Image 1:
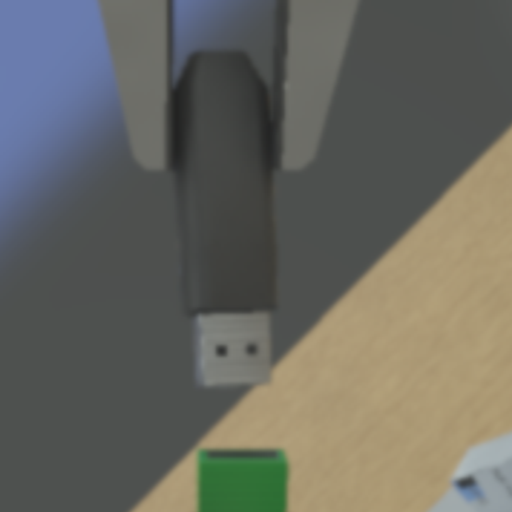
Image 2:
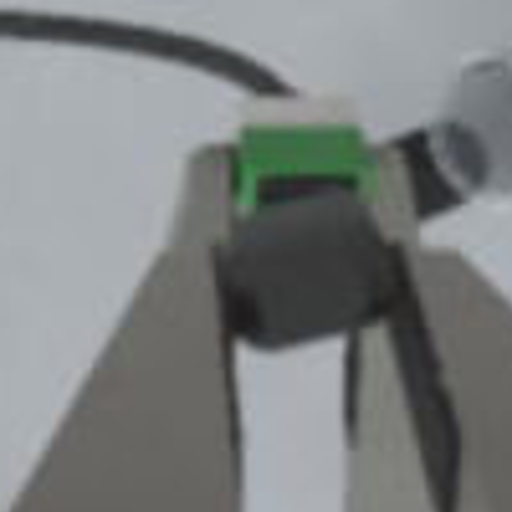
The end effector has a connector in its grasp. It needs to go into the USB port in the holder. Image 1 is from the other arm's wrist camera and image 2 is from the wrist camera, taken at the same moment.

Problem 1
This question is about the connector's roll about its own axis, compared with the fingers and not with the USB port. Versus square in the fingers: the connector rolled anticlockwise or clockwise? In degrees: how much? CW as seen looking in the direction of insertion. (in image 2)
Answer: 14.4° anticlockwise
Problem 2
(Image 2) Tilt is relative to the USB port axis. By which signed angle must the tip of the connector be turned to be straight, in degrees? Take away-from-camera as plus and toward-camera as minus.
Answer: -17.1°
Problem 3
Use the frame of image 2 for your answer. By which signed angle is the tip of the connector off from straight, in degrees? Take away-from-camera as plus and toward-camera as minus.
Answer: +17.1°
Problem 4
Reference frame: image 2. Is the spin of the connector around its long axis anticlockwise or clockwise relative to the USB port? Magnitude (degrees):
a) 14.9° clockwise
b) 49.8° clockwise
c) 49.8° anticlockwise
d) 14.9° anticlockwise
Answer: d
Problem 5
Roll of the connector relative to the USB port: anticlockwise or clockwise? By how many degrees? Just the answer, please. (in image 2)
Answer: 14.9° anticlockwise
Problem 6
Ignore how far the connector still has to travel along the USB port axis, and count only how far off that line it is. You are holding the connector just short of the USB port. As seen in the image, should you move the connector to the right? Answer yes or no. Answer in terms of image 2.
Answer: Yes
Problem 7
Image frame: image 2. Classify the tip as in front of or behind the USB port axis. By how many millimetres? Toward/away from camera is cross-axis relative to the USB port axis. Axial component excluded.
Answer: 1 mm in front
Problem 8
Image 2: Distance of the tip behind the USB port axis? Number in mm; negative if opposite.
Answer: -1
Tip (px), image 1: (234, 385)
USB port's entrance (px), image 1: (242, 454)
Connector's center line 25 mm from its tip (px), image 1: (226, 234)
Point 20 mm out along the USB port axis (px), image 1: (246, 338)
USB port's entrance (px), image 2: (307, 194)
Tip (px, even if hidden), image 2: (300, 231)
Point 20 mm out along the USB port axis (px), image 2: (321, 261)
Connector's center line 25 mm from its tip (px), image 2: (305, 258)
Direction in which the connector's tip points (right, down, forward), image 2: [0.05, -0.17, 0.98]
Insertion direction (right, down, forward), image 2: [-0.01, -0.45, 0.89]
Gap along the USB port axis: 12 mm
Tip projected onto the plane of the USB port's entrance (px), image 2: (292, 191)
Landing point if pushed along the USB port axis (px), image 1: (232, 454)
